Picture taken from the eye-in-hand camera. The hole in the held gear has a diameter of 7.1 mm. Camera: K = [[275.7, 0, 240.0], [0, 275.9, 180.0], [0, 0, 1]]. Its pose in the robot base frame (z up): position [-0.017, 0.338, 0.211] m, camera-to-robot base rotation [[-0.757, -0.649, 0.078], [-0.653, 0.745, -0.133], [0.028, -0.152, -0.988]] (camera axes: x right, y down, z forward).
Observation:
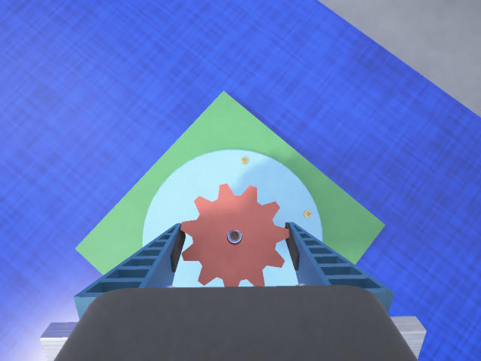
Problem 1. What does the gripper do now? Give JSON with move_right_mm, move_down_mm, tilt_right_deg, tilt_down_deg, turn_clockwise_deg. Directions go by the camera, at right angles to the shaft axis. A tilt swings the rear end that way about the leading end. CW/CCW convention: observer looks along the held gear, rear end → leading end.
{"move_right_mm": 0.0, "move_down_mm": 0.0, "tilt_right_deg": 0, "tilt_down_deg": 0, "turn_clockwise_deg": 0}

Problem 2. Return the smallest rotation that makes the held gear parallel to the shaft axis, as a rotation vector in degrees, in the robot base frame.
[1, 0, 0]

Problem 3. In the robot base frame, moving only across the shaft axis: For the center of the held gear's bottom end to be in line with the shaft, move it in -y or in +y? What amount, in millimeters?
0 mm

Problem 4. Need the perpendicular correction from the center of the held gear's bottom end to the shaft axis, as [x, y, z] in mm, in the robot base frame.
[0.0, 0.0, 0.0]
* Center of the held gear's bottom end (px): (234, 235)
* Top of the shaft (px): (234, 235)
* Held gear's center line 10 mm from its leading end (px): (234, 236)
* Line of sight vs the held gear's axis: 3 degrees
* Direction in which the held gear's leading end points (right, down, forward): [-0.02, 0.15, 0.99]
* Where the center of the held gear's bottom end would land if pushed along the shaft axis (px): (234, 235)
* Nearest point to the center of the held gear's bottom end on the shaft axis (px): (234, 235)
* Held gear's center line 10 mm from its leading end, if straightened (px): (234, 236)
